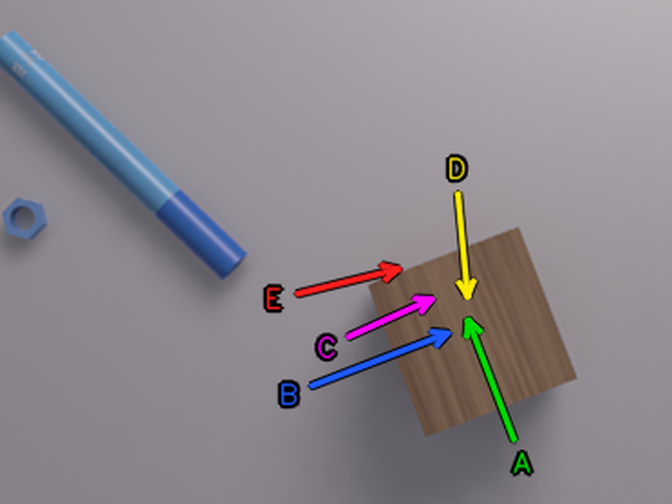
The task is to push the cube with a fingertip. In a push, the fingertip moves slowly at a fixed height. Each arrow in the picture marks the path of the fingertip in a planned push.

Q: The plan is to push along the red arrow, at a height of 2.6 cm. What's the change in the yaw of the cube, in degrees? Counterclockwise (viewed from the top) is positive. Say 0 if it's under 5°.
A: -22
